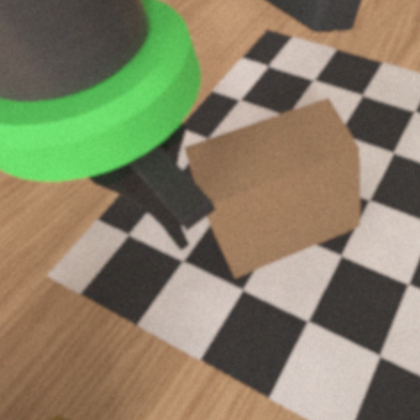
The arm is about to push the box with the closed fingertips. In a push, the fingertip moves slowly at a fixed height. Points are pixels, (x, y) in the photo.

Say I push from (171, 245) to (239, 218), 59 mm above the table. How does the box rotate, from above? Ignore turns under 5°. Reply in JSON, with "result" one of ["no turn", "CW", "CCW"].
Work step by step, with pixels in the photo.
In the photo, it goes mostly right.
The center of mass is at (280, 190). Projected to the push's height, it's at (277, 174).
The push's line passes below the center of mass.
Pushing right, below the center of mass, turns it counterclockwise.
Answer: {"result": "CCW"}
